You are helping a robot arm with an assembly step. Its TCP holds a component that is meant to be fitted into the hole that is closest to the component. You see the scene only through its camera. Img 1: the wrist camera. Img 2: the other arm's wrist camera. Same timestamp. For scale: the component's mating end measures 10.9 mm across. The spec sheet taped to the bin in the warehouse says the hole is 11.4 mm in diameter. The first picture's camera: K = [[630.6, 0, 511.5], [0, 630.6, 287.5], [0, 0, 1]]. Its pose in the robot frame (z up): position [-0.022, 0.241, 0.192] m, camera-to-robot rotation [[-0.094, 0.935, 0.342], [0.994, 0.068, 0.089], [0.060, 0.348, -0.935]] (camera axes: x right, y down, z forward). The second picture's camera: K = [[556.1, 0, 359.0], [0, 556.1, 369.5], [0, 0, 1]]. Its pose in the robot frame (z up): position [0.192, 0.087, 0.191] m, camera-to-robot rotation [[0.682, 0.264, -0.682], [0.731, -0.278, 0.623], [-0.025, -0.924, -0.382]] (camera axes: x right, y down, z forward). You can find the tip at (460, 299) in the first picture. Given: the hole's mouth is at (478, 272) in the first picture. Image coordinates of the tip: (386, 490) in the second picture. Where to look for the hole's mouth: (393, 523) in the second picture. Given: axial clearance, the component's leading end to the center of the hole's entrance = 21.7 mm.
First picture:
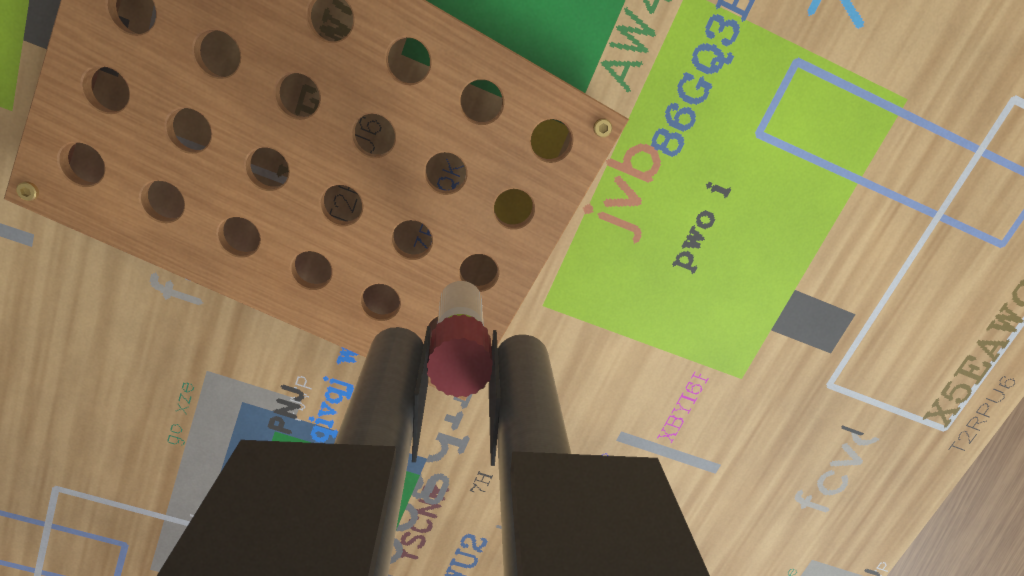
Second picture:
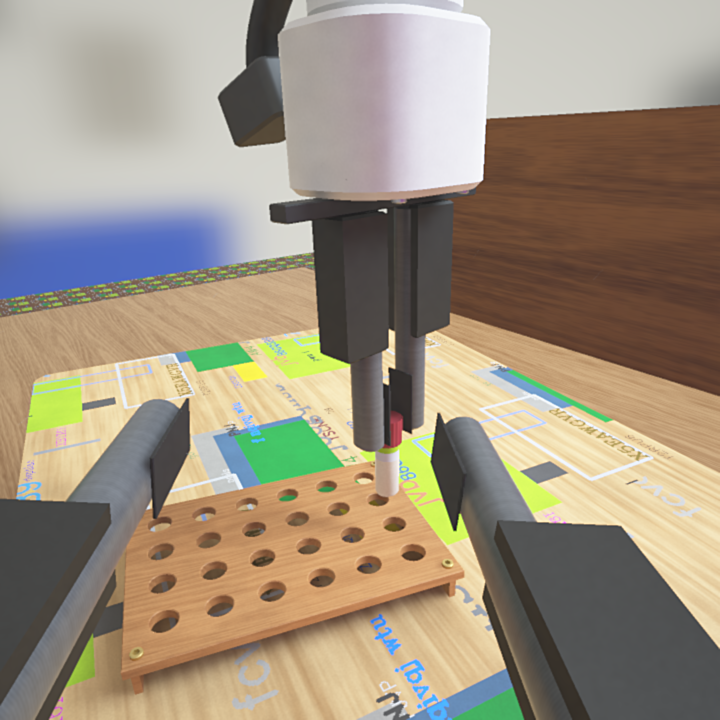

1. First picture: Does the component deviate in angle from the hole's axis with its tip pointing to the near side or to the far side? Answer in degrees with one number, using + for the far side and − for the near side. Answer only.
0.0
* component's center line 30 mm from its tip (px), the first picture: (460, 349)
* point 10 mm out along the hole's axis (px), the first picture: (479, 284)
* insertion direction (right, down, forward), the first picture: [-0.06, -0.35, 0.94]
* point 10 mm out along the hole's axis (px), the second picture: (393, 506)
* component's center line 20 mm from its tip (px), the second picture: (387, 453)
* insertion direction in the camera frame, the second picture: [0.02, 0.92, 0.38]
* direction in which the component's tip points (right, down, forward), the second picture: [0.02, 0.93, 0.37]
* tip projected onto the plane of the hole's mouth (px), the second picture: (387, 528)
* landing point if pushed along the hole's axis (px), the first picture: (462, 272)
